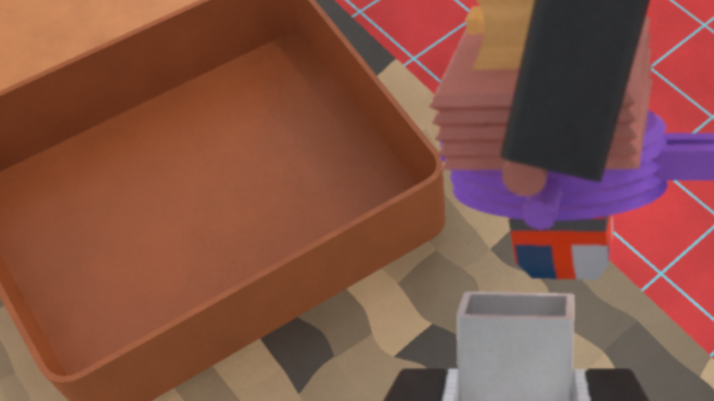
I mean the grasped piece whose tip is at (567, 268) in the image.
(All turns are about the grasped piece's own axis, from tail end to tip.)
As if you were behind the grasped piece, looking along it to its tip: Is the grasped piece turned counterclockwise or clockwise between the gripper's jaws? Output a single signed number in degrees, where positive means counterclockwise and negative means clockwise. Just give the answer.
-8.0
